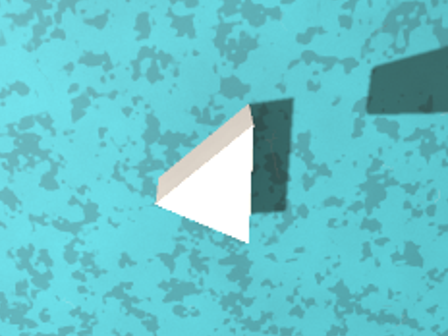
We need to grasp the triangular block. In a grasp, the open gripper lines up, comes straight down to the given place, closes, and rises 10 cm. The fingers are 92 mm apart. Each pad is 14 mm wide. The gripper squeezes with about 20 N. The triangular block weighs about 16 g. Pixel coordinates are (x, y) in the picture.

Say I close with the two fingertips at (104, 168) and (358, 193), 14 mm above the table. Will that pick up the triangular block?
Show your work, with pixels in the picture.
Way in: clear.
The fingers overlap it by 11 mm from their tips.
Width at the pads: 28 mm
Once gripped, the pads press on it about 25° from head-on.
Weight: about 16 g
Center of mass: (217, 179), 3 mm horizontally from the middle of where it's gripped
The pads can hold that.
Answer: Yes.
